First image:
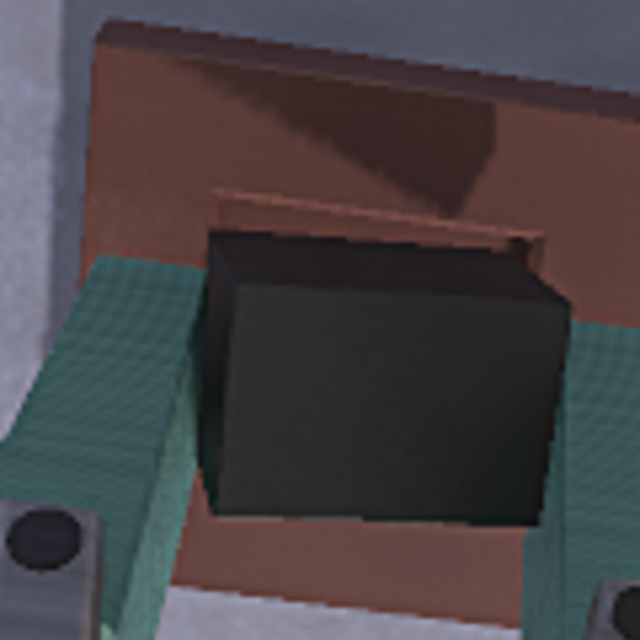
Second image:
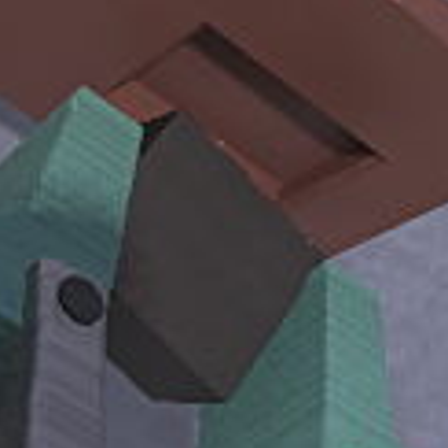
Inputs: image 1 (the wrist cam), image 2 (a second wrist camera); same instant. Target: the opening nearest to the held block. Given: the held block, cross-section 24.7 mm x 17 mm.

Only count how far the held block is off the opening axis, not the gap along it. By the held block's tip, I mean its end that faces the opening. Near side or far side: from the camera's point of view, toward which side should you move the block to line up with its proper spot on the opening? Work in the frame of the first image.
Far side

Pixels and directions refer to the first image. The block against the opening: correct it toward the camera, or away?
away

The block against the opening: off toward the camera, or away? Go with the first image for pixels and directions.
toward the camera

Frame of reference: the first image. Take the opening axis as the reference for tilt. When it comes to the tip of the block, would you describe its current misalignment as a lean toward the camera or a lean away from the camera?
Away

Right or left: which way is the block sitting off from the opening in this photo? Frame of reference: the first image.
left

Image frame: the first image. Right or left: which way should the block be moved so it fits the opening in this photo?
right

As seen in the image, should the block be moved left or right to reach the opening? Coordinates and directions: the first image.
Right

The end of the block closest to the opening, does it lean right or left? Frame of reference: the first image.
It leans left.
